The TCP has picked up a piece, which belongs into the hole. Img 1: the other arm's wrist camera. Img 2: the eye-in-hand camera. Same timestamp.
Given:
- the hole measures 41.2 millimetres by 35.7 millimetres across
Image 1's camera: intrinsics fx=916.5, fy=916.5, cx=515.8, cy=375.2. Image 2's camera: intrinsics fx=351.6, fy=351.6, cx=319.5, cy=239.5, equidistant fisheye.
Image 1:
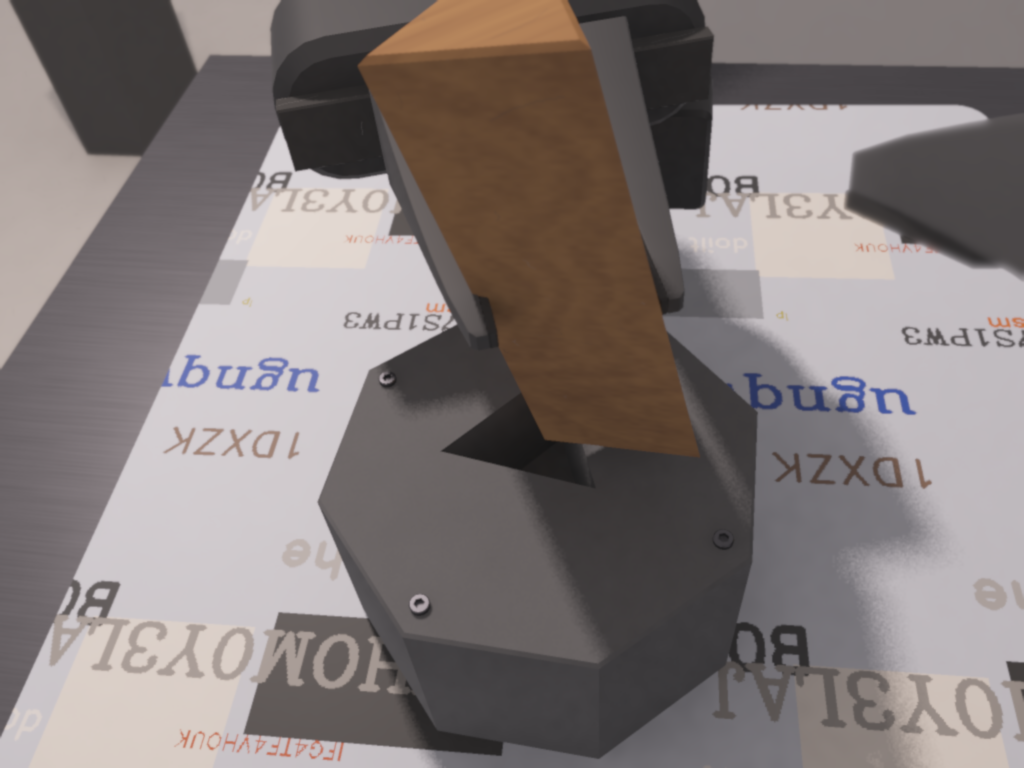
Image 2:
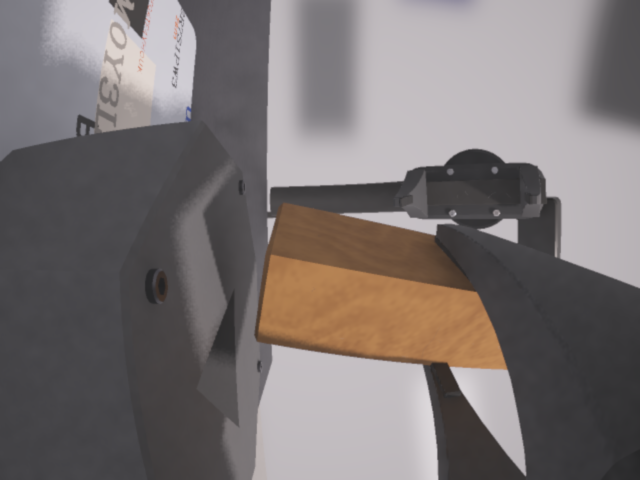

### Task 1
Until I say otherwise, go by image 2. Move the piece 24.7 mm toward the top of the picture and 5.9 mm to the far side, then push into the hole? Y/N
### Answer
No. That move goes the wrong way. Tilt the piece's rear end 11° toward the top of the picture and 7° to the near side, pivoting on its tip. Shift the piece 24.7 mm toward the bottom of the picture and 5.9 mm to the far side. Then push it straight in.

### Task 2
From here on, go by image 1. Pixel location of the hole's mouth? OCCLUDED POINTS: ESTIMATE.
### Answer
[531, 432]

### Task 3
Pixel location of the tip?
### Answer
[631, 411]

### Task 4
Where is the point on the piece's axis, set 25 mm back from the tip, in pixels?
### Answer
[609, 349]

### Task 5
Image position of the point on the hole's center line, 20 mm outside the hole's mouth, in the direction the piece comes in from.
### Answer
[526, 382]

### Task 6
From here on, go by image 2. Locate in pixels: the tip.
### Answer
[265, 266]

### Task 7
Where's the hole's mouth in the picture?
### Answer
[225, 367]

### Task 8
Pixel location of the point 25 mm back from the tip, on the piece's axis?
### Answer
[367, 285]

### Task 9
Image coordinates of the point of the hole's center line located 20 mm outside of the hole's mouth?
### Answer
[305, 368]

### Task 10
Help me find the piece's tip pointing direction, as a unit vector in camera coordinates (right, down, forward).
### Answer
[-0.97, -0.19, -0.11]

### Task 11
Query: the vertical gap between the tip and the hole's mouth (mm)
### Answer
11.3

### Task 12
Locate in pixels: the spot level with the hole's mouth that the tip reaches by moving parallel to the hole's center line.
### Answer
[219, 266]

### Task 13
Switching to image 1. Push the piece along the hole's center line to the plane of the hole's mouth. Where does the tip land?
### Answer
[630, 439]

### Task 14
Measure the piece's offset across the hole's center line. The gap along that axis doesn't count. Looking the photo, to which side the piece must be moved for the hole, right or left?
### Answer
Left
